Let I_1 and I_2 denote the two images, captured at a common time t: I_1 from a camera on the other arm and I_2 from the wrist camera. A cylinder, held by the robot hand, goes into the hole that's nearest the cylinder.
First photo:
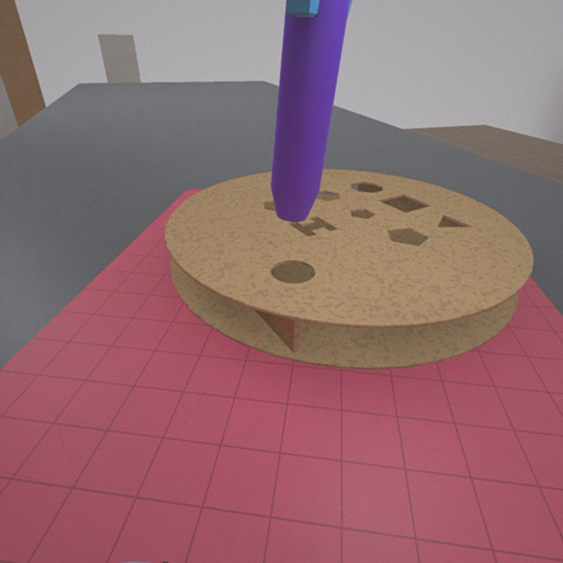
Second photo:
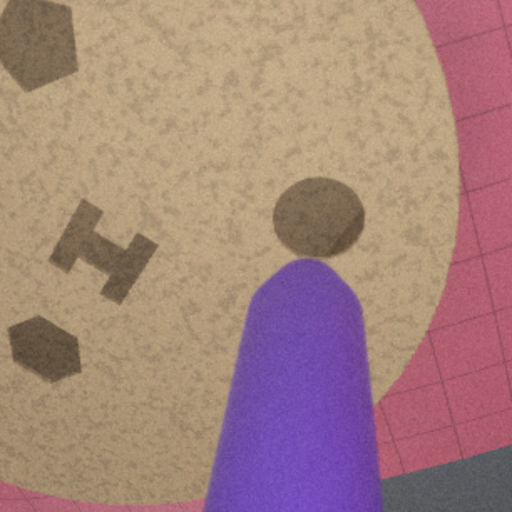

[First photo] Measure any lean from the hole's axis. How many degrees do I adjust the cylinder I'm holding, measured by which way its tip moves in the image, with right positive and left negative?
5°
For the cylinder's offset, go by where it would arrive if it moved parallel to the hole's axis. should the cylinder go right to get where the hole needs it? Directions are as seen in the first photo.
yes
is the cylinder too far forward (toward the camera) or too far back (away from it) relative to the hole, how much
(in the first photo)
too far back, 4 mm
